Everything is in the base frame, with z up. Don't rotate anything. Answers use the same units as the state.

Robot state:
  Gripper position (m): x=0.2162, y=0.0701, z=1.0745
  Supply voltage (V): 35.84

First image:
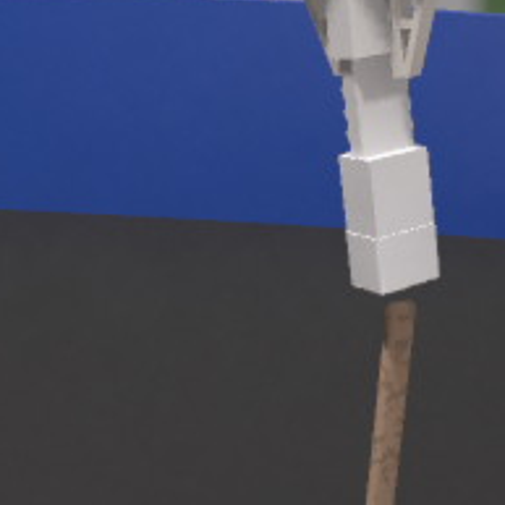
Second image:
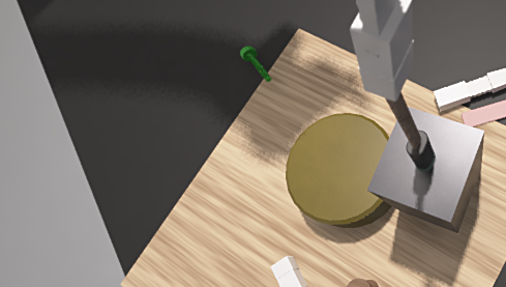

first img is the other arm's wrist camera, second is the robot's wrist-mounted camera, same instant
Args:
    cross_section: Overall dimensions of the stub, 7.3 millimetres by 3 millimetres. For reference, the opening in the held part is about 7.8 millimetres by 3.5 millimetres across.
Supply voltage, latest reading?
35.84 V
